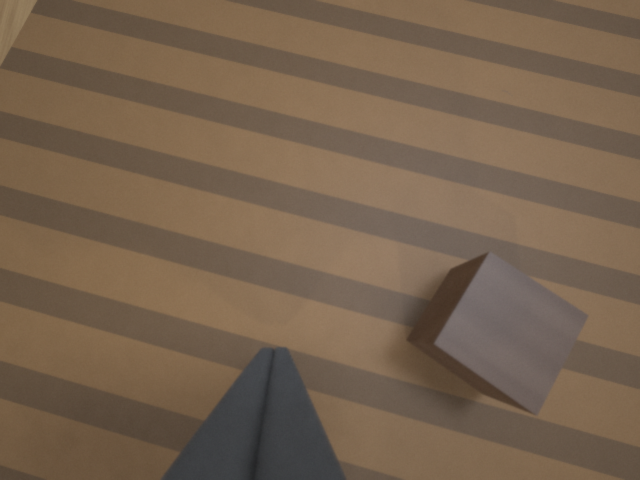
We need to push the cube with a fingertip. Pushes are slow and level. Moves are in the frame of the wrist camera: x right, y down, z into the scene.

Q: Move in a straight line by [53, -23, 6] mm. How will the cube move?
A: It slides, and turns clockwise by about 40° (seen from above).
